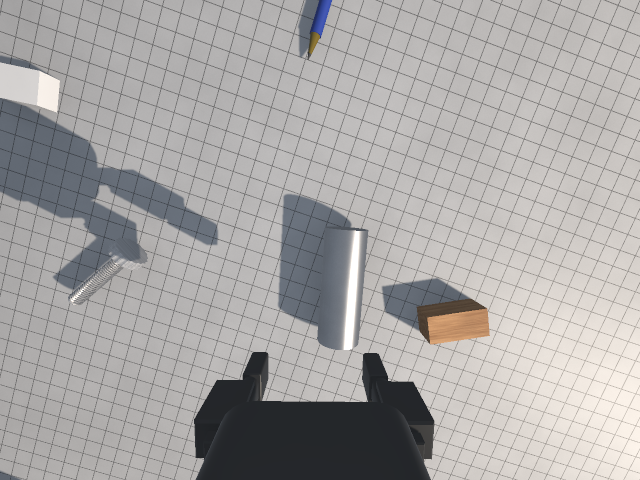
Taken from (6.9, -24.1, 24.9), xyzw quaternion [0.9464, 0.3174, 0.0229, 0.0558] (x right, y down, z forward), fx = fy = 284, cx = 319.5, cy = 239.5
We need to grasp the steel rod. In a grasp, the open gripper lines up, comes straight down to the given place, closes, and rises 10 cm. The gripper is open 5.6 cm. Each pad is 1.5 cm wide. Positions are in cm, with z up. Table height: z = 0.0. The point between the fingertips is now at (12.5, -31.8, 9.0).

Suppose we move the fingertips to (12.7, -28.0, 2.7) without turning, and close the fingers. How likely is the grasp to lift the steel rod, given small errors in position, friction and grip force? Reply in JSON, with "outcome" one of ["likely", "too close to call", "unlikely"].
{"outcome": "too close to call"}
